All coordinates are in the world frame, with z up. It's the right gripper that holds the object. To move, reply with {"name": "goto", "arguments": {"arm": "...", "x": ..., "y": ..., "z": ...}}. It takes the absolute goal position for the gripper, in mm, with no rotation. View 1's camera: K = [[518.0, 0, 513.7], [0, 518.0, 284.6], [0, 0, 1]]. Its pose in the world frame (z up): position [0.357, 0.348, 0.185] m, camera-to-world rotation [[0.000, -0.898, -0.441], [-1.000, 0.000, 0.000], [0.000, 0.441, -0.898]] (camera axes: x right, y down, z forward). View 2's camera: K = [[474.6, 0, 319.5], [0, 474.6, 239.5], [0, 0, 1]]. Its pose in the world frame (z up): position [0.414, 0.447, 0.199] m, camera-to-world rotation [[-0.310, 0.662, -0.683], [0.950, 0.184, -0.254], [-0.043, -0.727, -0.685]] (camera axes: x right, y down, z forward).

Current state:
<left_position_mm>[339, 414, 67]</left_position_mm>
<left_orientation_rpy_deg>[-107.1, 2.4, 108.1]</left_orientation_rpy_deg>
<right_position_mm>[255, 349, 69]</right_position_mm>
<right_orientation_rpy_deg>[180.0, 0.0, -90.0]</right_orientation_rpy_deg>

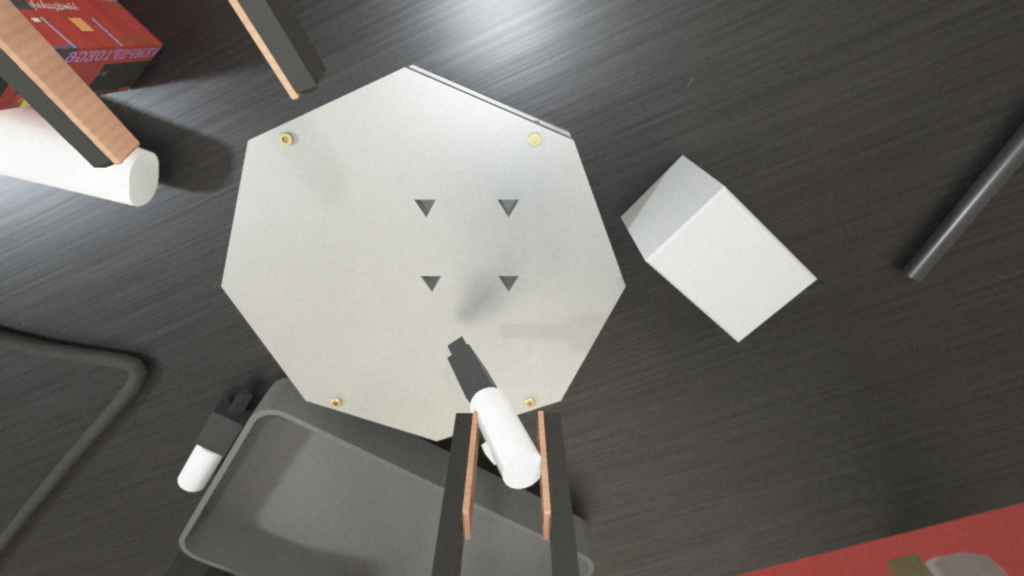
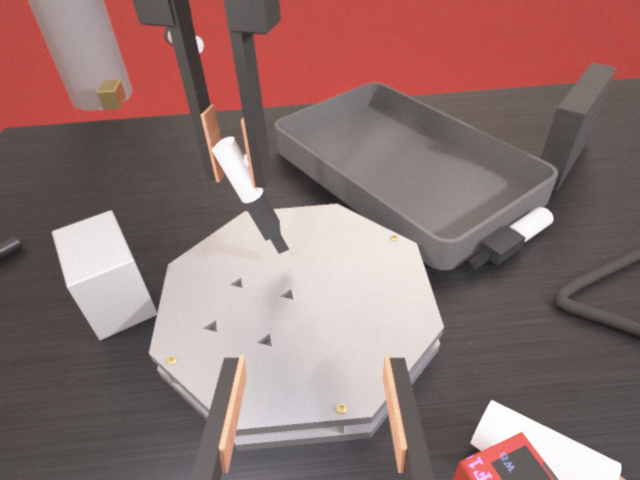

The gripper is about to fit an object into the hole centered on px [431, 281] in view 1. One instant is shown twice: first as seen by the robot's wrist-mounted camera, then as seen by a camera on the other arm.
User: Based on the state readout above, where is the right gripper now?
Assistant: [255, 349, 69]
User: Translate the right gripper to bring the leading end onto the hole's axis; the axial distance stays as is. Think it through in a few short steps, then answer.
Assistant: Now at [255, 349, 69]
Move by [20, 9, 0]
x: 255 + 20 = 275
y: 349 + 9 = 358
z: 69 + 0 = 69
Answer: {"name": "goto", "arguments": {"arm": "right", "x": 275, "y": 358, "z": 69}}
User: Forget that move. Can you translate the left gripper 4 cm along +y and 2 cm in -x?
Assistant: {"name": "goto", "arguments": {"arm": "left", "x": 319, "y": 454, "z": 67}}
